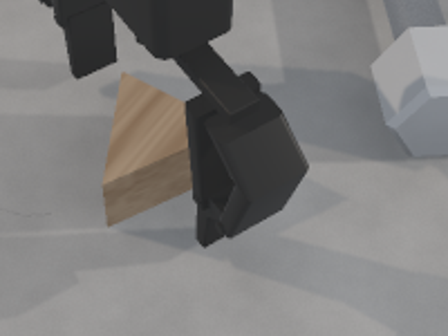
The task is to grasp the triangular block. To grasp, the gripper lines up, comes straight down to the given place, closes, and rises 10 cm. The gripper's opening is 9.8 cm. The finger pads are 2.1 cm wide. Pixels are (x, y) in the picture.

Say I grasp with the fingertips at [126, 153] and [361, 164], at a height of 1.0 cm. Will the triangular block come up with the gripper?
No
